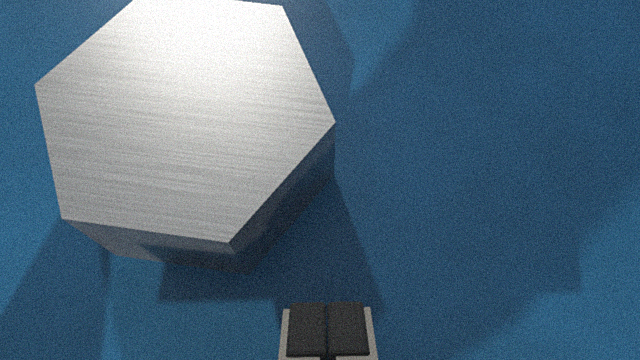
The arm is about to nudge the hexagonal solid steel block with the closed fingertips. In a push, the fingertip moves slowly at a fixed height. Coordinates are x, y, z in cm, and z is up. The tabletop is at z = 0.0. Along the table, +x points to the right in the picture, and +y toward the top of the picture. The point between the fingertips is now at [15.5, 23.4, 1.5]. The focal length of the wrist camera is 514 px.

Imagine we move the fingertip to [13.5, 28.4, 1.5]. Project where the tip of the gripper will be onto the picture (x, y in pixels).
[263, 157]

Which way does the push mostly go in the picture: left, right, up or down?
up

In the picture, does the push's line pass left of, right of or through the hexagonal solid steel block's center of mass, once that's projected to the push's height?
Right of it

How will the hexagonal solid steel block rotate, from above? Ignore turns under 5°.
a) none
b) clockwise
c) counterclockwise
c

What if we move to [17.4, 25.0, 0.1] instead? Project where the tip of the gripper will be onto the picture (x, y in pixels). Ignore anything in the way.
[389, 272]
